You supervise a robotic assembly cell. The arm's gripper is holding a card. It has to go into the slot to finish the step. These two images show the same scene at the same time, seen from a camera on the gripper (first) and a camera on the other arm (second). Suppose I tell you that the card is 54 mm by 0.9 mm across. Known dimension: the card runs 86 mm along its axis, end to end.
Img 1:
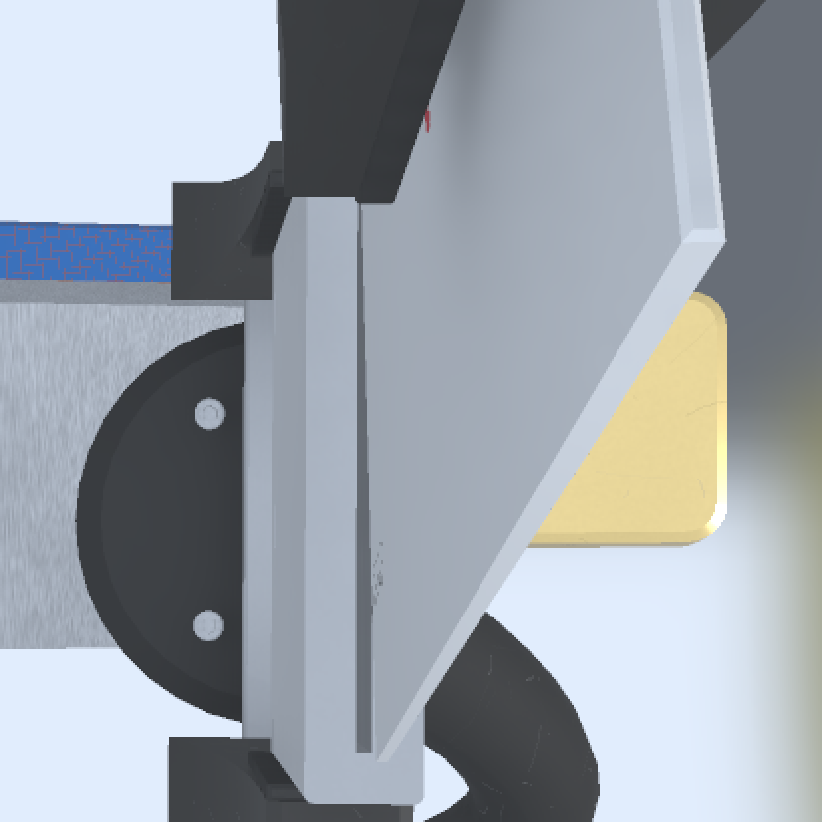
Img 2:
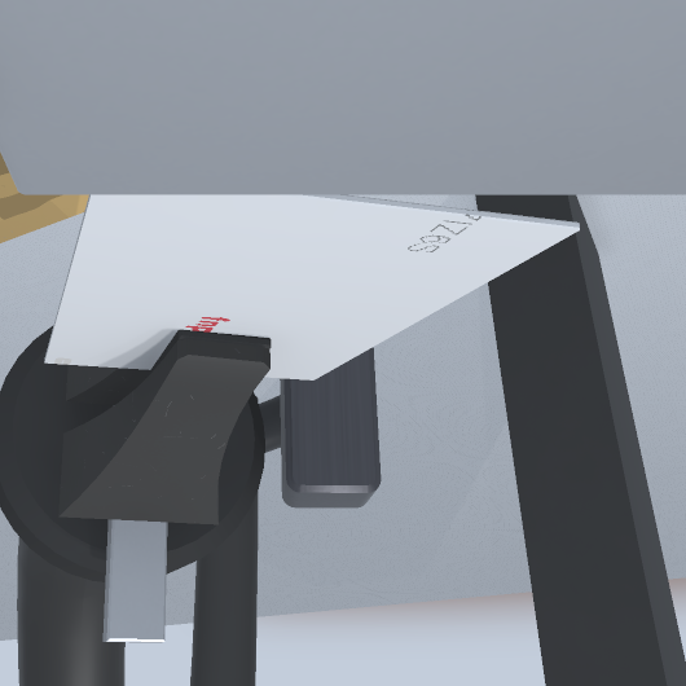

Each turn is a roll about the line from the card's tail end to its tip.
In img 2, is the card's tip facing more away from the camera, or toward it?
Toward
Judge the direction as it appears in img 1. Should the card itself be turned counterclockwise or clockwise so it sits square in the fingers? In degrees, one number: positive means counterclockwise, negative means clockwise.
1
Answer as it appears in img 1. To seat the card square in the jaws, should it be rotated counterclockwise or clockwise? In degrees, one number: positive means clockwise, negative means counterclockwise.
-1
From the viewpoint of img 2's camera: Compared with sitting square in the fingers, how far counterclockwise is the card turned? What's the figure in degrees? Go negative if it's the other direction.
1
